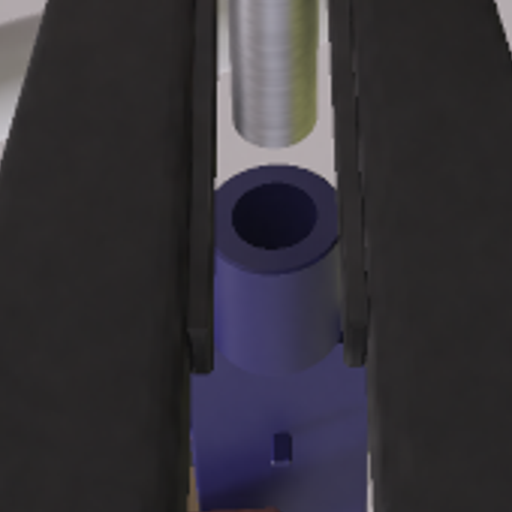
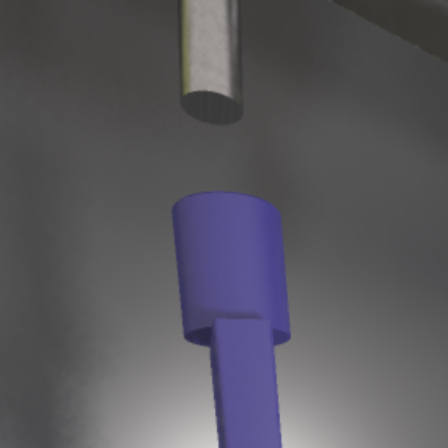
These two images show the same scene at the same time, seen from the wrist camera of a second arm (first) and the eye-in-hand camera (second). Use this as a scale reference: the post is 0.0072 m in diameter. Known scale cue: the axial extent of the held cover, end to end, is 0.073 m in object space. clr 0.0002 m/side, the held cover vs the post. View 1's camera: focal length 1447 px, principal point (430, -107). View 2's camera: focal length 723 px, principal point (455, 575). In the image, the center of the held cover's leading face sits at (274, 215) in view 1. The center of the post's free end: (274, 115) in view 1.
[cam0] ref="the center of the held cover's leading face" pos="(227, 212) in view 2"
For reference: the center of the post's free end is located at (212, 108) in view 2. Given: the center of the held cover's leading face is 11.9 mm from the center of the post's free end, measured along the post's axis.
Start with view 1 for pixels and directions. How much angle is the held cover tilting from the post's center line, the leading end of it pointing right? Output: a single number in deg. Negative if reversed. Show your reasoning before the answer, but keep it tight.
Leading end at (274, 215)
30 mm back along its center line: (280, 410)
If it were straight, that would be at (277, 392)
The difference has a component of 3.1 px right
At about 9.84 px/mm, that's 3.1 / 9.84 = 0.3 mm
Its tail end leans asin(0.3 / 30) = 1° that way, so its leading end points left
Answer: -1
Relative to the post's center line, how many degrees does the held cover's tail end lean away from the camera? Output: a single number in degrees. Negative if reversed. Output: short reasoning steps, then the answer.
Leading end at (274, 215)
30 mm back along its center line: (280, 410)
If it were straight, that would be at (277, 392)
The difference has a component of 18.2 px towards the camera
At about 9.0 px/mm, that's 18.2 / 9.0 = 2.0 mm
Its tail end leans asin(2.0 / 30) = 4° that way, so its leading end points away from the camera
Answer: -4
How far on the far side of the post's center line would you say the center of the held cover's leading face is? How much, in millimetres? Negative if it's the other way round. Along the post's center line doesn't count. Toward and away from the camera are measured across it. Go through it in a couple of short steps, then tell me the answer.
View 1: leading end at (274, 215), post at (274, 115)
View 2: leading end at (227, 212), post at (212, 108)
Let g be the gap along the axis, d the offset away from view 1's camera, and s the offset to the right in view 1
s ≈ -0.2 mm
In view 1 it looks 8.8 mm out along the axis: 0.65 g - 0.76 d = 8.8
In view 2 it looks 10.5 mm out along the axis: 0.89 g - 0.02 d + 0.46 s = 10.5
Solving: g = 11.9 mm, d = -1.4 mm
Answer: -1.4
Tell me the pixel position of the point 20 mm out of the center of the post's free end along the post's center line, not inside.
(277, 254)
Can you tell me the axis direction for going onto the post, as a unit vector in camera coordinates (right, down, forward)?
[0.06, -0.75, -0.65]
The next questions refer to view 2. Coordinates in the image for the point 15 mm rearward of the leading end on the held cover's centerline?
(238, 339)
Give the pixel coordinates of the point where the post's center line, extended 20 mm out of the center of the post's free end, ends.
(216, 279)
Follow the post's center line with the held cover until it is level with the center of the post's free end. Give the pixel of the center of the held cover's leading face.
(224, 109)
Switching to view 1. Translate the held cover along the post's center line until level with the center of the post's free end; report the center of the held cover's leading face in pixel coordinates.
(273, 128)
